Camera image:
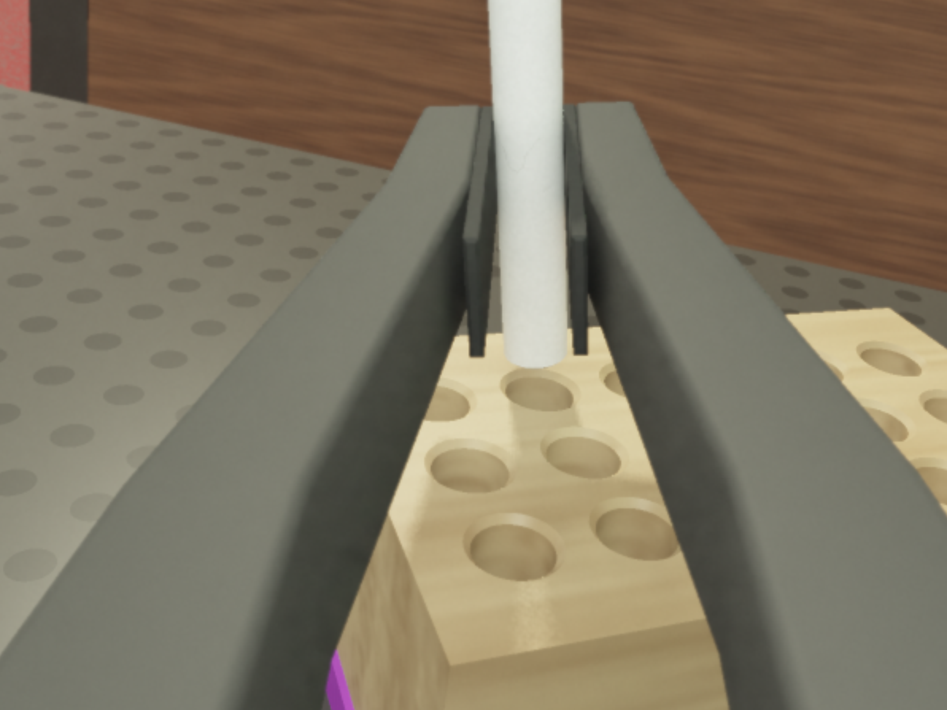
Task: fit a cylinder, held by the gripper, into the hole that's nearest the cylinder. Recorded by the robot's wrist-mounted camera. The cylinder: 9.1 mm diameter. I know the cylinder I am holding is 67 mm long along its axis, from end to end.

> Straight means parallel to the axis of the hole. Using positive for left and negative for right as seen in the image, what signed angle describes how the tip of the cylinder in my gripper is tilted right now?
-9°

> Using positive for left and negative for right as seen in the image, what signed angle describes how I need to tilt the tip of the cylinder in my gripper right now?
9°

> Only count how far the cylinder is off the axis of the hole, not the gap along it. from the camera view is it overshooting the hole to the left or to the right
to the left

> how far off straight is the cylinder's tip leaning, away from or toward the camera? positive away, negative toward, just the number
+4°

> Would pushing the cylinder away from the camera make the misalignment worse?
Yes

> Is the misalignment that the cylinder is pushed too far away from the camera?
Yes
